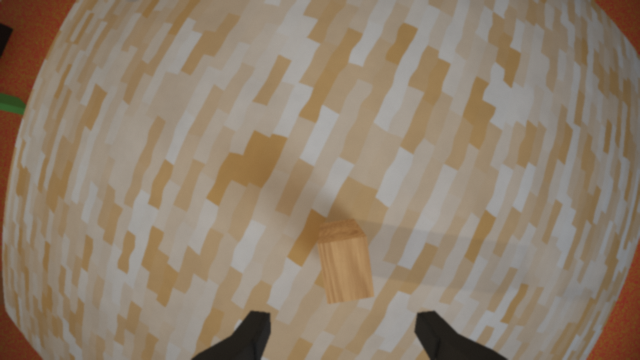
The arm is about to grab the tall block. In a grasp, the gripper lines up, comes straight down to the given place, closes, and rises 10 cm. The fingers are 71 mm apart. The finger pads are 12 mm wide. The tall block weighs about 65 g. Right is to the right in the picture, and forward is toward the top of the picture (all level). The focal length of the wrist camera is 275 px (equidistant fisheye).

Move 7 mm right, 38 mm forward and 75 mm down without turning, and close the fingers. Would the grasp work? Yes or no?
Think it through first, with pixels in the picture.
Open fingertips: (299, 223) and (397, 224)
Their height above the table: 57 mm
Way in: clear.
The fingers overlap it by 27 mm from their tips.
They only catch its edge, so the first finger pushes it aside.
Answer: No

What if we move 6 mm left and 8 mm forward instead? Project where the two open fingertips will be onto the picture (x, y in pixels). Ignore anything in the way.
(258, 307) and (405, 309)

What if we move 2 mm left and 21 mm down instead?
(274, 304) and (401, 305)

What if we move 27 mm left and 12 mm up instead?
(210, 328) and (365, 339)

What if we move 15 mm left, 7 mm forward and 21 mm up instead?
(226, 327) and (397, 333)

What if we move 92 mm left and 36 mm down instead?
(153, 280) and (248, 294)

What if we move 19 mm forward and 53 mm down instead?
(285, 256) and (393, 258)

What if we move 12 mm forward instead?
(269, 301) and (417, 301)
